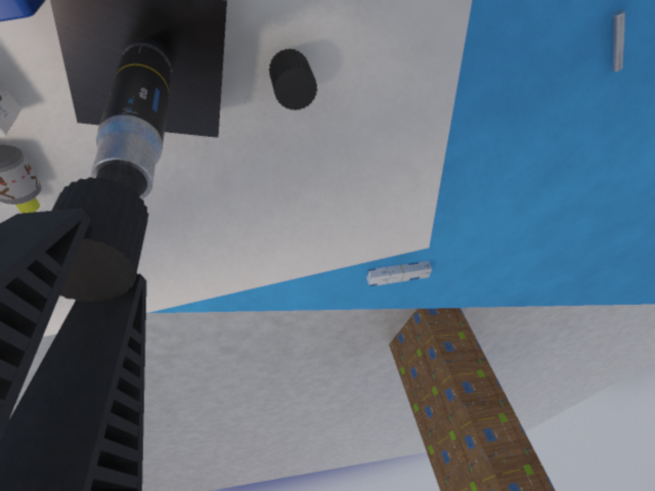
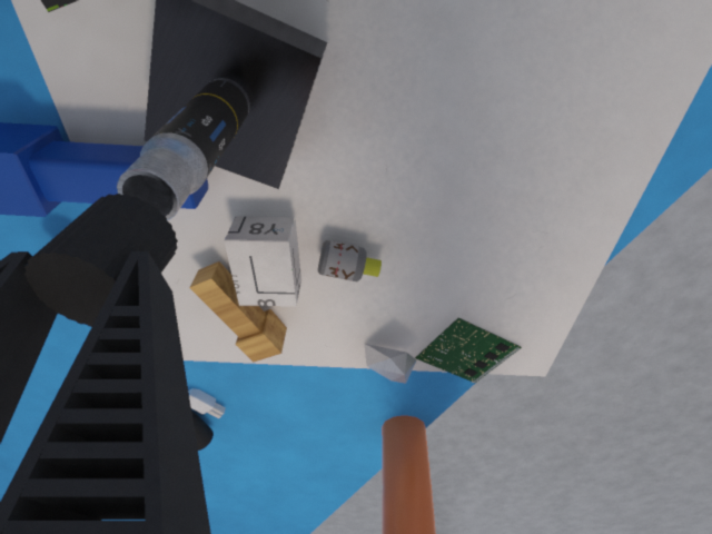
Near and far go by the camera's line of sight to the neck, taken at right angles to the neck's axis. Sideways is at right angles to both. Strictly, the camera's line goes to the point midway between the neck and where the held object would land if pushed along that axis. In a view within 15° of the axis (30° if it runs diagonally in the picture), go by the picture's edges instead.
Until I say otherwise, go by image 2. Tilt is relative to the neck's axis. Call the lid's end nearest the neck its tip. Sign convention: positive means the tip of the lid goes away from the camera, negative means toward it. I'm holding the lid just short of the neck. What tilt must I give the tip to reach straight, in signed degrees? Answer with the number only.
4
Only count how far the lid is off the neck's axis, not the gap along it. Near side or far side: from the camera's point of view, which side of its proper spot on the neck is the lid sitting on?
Far side
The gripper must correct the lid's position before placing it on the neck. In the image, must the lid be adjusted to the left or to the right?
To the left
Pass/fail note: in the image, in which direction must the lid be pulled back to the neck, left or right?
Left
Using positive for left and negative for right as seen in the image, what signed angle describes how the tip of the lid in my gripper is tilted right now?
-3°
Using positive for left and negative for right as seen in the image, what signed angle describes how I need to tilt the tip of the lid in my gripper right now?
3°
